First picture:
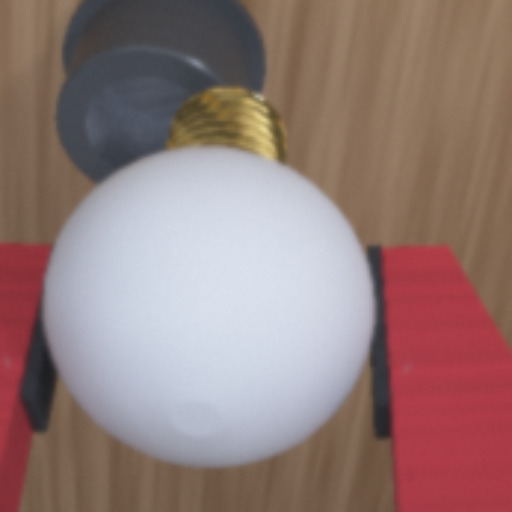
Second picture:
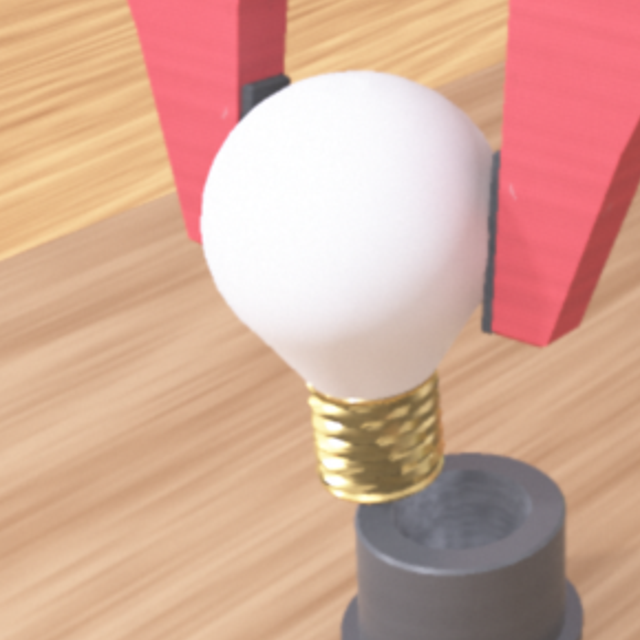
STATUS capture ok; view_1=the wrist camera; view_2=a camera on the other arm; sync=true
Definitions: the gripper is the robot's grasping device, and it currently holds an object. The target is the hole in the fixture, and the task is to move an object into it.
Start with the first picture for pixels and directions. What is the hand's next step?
Tilt the object's back end 3 degrees to the far side, pivoting on its leading end. Shift the object 9.4 mm left and 3.0 mm to the far side. Then slide it straight in.
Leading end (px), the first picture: [228, 135]
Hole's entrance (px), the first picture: [148, 129]
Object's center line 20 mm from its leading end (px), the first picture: [216, 234]
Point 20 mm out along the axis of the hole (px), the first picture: [124, 233]
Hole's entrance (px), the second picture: [461, 508]
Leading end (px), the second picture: [382, 468]
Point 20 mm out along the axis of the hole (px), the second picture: [458, 351]
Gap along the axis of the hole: 2.4 mm
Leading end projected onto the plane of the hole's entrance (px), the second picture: [382, 487]
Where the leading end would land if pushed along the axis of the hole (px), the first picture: [229, 123]

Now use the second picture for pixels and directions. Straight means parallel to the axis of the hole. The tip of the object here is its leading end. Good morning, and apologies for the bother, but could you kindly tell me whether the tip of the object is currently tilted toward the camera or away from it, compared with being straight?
Away

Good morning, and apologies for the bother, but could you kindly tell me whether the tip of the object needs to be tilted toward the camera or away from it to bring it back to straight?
Toward
